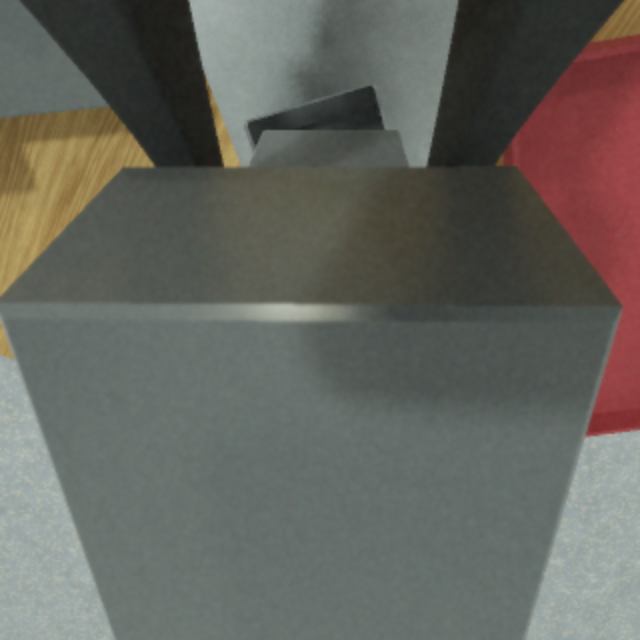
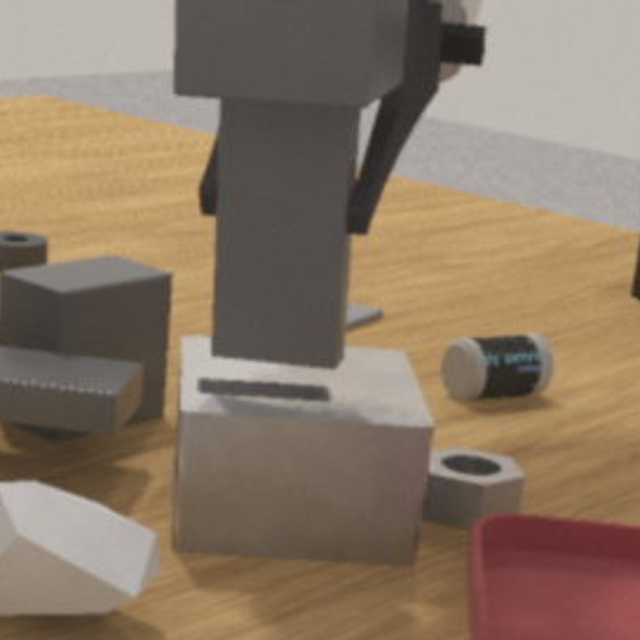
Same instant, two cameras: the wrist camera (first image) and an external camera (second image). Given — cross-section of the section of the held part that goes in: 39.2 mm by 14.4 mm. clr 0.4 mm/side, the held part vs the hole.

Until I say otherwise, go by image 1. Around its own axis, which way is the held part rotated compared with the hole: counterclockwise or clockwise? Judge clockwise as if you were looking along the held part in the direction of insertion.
Clockwise

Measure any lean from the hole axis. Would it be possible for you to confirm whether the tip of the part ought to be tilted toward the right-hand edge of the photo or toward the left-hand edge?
It ought to be tilted toward the left-hand edge.

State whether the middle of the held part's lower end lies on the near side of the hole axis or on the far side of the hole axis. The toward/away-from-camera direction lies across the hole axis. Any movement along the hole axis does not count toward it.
Far side

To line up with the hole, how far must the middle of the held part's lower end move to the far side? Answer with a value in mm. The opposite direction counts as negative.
-4.0

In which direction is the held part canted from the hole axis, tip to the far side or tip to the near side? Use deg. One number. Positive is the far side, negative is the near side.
-1
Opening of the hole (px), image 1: (316, 128)
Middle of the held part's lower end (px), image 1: (330, 154)
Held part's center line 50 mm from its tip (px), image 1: (326, 237)
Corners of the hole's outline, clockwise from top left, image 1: (245, 123), (373, 85), (386, 133), (262, 169)
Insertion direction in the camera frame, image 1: [-0.01, -0.46, 0.89]
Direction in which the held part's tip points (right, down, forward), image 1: [0.03, -0.47, 0.88]
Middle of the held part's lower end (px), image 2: (277, 357)
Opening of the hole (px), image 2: (264, 389)
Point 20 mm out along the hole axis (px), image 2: (269, 327)
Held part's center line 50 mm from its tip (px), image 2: (286, 192)
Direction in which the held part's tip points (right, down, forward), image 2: [-0.03, 0.91, 0.42]
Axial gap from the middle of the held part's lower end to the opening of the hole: 12.0 mm
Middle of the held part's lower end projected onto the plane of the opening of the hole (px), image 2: (274, 395)
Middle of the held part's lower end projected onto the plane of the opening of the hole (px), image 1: (330, 141)
